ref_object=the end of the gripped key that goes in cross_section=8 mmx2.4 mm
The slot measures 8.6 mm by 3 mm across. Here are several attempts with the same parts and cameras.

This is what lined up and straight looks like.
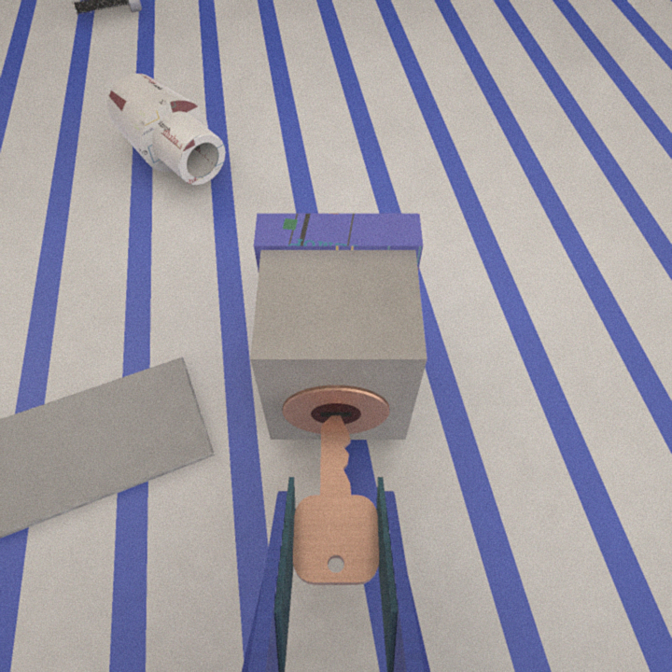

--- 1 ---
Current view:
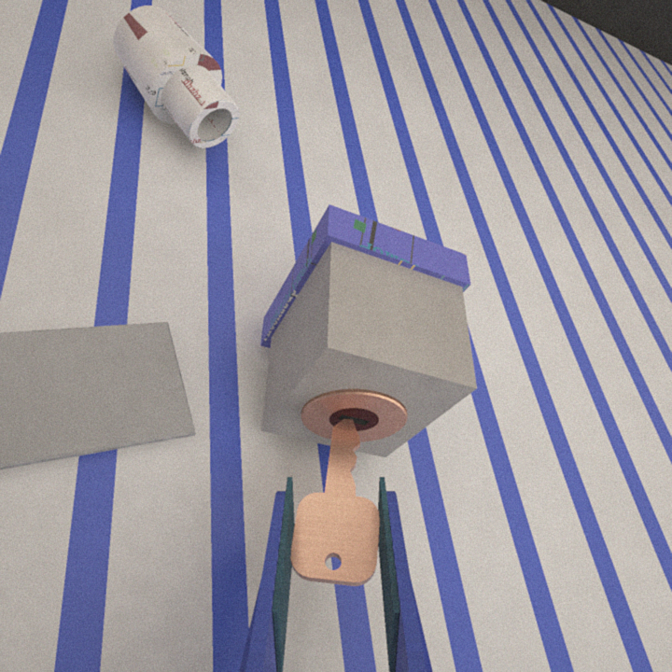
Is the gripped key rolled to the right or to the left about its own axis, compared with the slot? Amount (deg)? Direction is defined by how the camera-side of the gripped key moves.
Left, 24°
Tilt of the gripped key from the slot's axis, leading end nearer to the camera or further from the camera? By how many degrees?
Further, 2°
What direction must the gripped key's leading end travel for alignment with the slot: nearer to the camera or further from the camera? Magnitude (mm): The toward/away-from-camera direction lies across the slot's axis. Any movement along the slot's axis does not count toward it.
Nearer, 0.3 mm
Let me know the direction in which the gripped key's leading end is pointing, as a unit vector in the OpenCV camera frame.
[0.11, -0.78, 0.61]
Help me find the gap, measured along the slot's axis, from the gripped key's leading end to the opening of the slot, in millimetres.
0.3 mm
